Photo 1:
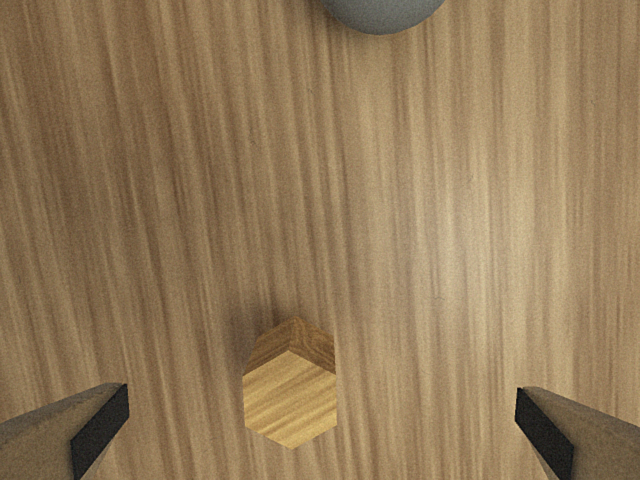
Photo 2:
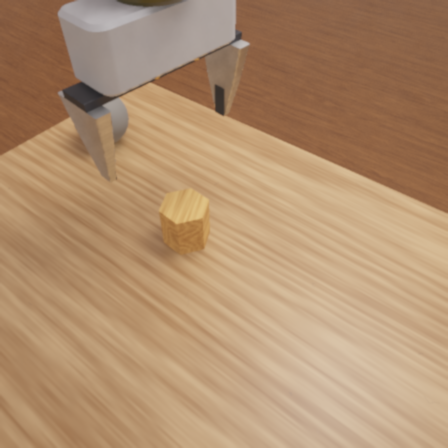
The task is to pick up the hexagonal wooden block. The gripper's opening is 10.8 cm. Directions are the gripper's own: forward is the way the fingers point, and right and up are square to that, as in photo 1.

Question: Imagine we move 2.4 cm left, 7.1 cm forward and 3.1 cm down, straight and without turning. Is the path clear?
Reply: Yes

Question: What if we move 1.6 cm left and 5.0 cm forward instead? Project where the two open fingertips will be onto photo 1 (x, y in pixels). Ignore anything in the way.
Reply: (145, 332) and (417, 334)
